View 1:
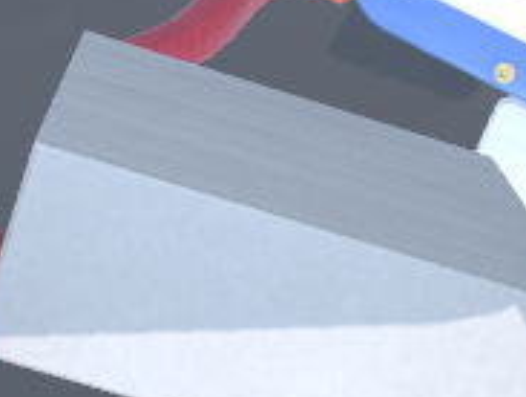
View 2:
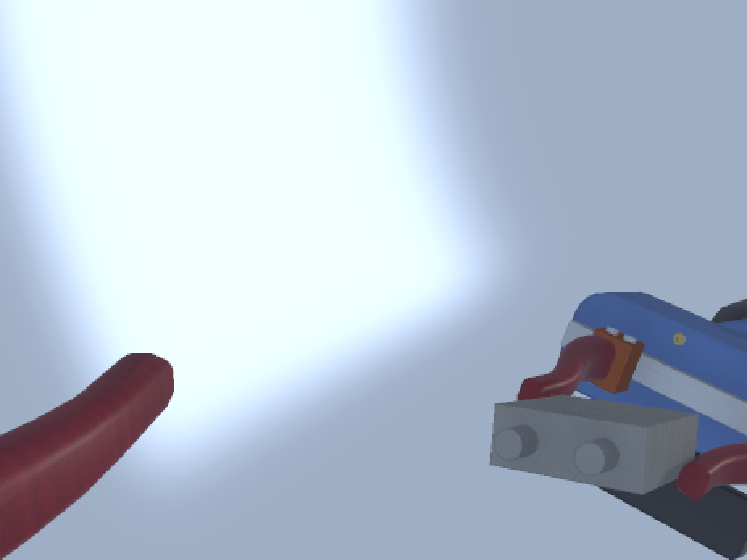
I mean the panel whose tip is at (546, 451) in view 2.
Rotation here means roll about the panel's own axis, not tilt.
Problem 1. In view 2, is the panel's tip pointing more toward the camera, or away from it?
Toward
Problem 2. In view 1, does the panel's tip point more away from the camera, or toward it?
Away
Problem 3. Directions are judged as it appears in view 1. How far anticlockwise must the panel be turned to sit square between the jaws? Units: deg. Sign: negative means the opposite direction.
18.6
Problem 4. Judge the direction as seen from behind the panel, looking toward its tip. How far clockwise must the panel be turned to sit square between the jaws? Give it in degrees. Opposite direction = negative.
-18.6
